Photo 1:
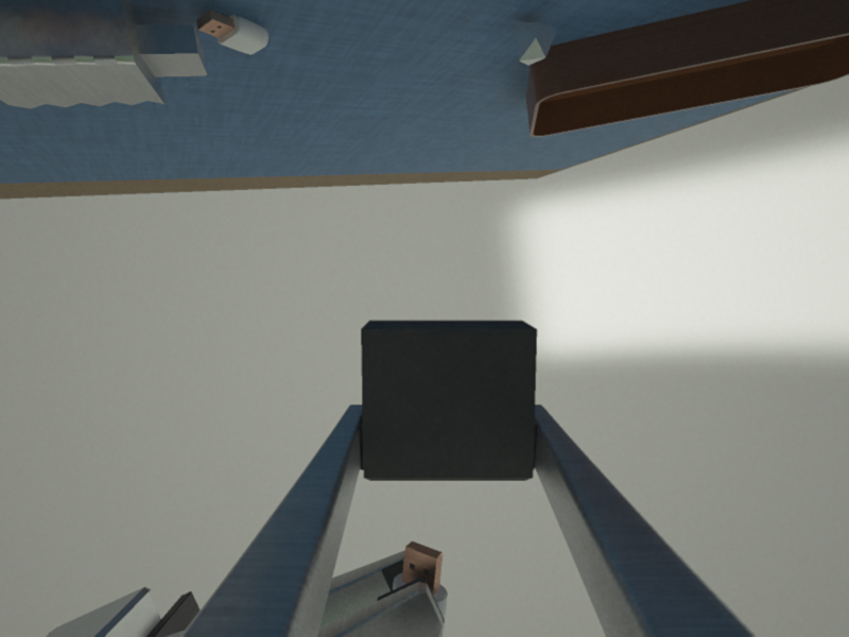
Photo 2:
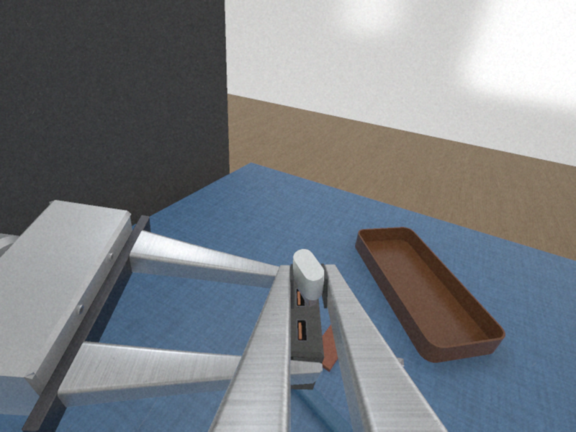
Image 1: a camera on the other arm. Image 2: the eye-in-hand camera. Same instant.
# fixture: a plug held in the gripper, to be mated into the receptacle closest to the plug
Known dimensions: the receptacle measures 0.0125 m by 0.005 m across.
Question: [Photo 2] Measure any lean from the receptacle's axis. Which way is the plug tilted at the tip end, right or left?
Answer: Right
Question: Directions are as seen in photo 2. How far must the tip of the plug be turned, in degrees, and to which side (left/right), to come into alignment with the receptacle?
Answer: 5 degrees, left
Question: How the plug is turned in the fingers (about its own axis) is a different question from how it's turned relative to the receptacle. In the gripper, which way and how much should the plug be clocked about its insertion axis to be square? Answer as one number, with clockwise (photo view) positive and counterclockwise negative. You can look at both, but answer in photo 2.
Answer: 28°
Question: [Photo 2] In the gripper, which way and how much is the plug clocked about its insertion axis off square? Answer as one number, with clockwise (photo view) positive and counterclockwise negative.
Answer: -28°
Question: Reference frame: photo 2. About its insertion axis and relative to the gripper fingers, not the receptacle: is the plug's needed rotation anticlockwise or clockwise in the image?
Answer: clockwise
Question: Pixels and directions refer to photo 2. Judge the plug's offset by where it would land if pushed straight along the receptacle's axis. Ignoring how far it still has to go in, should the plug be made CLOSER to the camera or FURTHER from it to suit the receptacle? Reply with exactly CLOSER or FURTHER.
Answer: CLOSER
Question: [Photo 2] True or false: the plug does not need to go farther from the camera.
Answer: True
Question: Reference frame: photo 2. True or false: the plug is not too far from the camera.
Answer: False
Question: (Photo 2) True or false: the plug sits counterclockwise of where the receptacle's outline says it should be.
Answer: True.
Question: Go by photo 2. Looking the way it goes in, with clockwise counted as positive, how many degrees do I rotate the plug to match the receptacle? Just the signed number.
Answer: +28
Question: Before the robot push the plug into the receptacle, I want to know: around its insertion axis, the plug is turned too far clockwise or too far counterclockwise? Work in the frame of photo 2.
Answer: Too far counterclockwise
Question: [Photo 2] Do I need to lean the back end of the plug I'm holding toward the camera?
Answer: No.
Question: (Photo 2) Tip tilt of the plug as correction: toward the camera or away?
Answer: As correction, the tip should be tilted 7° toward the camera.
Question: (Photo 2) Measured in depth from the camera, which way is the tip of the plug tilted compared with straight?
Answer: Away from the camera
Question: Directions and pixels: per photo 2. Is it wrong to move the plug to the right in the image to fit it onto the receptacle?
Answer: No
